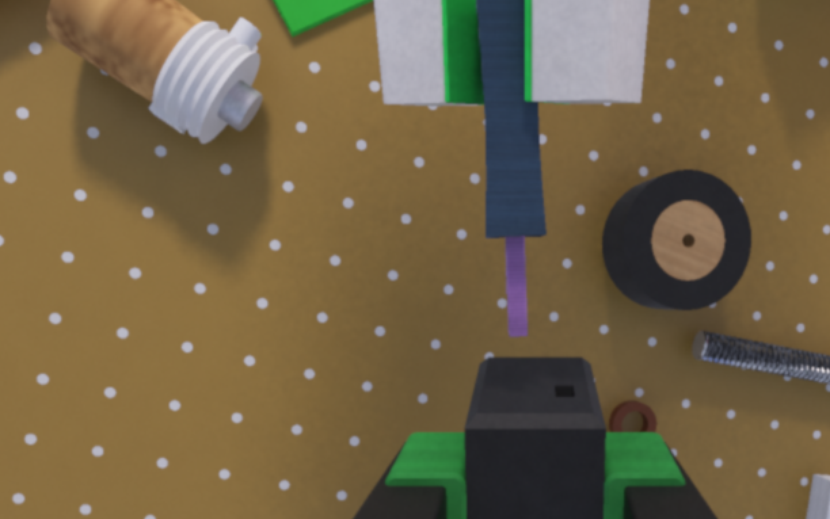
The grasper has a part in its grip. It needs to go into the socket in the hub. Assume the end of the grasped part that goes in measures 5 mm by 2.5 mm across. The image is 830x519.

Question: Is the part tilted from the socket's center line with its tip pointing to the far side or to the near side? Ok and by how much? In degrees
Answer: near side, 8 degrees

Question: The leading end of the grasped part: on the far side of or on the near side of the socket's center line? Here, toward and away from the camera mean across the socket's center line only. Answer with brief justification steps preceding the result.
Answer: Tip at (517, 334), socket at (564, 391)
Gap along the axis ≈ 8.3 mm
Pushed straight in, it lands at (518, 392)
Its miss has a component of 2.1 px to the near side
Scale that way ≈ 2.27 px/mm
Offset = 2.1 / 2.27 = 0.9 mm
Final answer: near side

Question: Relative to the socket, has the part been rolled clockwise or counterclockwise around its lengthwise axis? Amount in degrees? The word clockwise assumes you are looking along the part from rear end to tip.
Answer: counterclockwise, 3 degrees

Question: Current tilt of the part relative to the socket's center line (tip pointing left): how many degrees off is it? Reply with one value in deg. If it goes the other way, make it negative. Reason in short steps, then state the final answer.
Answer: Tip at (517, 334)
30 mm back along its center line: (509, 100)
If it were straight, that would be at (516, 95)
The difference has a component of 7.4 px left
At about 8.01 px/mm, that's 7.4 / 8.01 = 0.9 mm
Its rear end leans asin(0.9 / 30) = 2° that way, so its tip points right
Final answer: -2

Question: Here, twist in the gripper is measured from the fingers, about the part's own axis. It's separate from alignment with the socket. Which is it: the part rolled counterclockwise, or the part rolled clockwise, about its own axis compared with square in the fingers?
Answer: counterclockwise

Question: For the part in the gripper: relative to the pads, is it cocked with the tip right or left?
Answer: right

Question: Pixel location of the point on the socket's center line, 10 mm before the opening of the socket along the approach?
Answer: (565, 320)

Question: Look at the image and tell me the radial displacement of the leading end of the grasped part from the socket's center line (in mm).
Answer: 6.5 mm

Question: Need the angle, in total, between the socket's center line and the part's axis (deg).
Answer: 9 degrees
